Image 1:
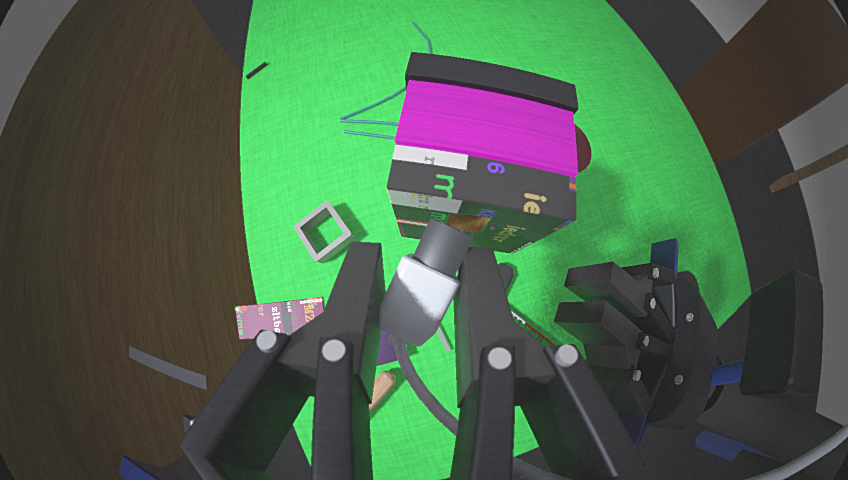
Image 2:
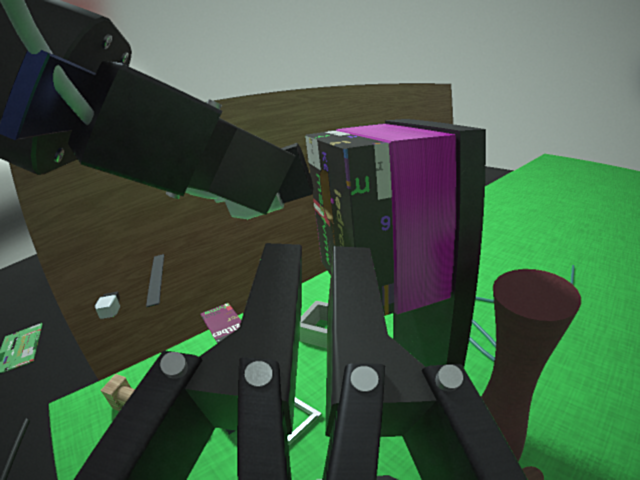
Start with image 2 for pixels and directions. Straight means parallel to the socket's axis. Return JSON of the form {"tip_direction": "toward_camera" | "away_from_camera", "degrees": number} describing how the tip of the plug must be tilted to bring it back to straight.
{"tip_direction": "away_from_camera", "degrees": 19}
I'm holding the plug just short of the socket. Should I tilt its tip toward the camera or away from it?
Away from the camera.
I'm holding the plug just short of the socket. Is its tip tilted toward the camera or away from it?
Toward the camera.
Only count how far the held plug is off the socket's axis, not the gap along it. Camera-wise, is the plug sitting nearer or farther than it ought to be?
farther
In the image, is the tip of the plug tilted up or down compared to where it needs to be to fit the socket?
up
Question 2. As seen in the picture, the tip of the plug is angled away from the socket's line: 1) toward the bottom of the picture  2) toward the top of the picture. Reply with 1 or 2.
2
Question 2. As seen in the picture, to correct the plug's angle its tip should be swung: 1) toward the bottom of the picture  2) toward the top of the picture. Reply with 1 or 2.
1
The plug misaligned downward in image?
No
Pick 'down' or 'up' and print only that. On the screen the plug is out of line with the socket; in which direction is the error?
up
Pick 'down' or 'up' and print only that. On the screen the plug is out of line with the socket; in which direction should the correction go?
down
